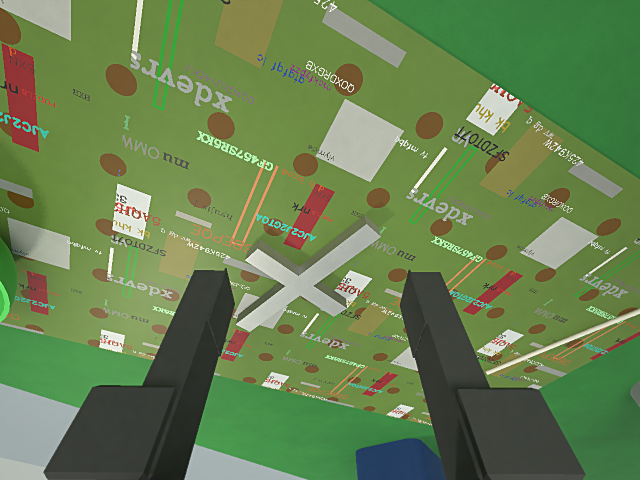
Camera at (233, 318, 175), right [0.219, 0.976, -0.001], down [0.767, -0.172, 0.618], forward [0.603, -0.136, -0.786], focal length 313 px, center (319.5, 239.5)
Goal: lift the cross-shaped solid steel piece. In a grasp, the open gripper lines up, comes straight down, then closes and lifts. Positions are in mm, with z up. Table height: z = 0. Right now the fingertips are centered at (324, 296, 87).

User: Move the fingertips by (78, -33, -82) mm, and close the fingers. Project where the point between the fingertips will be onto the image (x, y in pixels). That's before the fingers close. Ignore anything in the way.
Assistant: (299, 283)

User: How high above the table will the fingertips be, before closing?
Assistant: 5 mm

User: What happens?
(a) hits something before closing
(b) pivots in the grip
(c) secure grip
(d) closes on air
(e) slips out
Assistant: c
